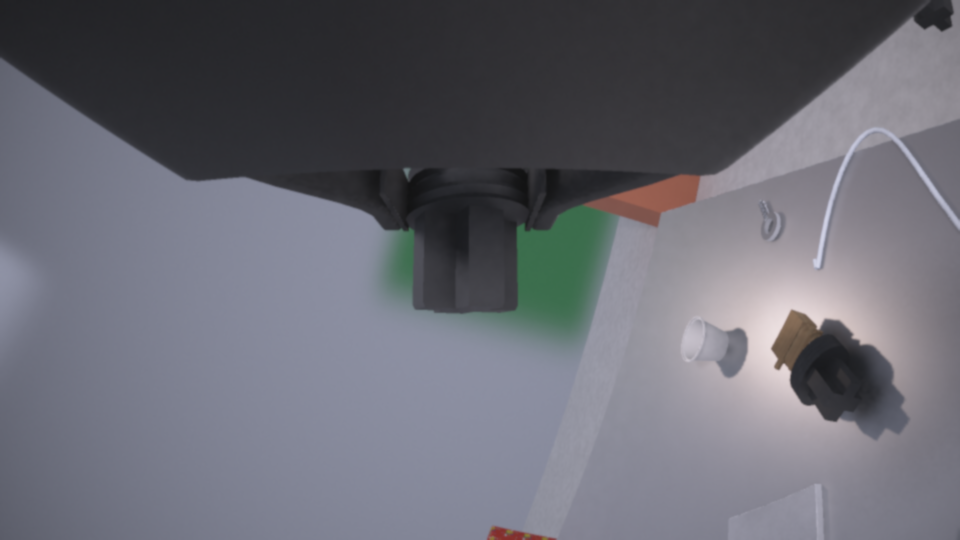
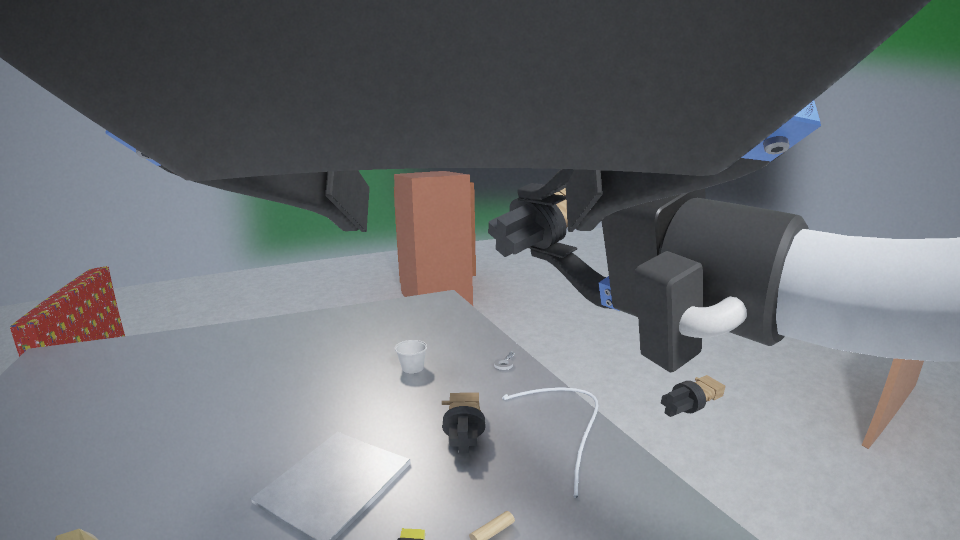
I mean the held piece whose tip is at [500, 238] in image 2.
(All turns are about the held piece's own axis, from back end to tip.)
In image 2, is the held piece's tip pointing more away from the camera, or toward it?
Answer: Toward

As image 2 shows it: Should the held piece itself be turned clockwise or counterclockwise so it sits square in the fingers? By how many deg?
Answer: Counterclockwise, 25°
